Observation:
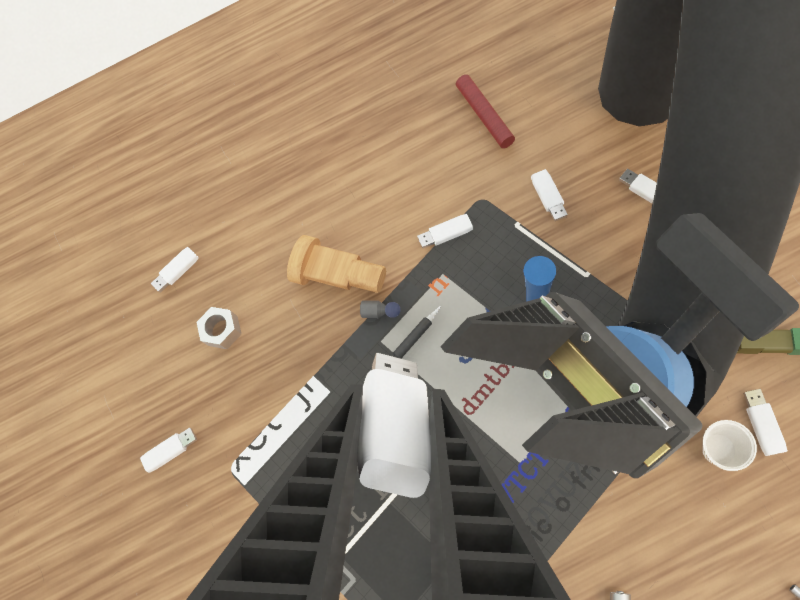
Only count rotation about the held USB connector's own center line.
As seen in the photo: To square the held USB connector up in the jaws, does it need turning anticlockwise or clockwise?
anticlockwise

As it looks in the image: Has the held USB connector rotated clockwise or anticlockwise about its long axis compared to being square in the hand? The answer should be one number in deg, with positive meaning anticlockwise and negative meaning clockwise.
-14
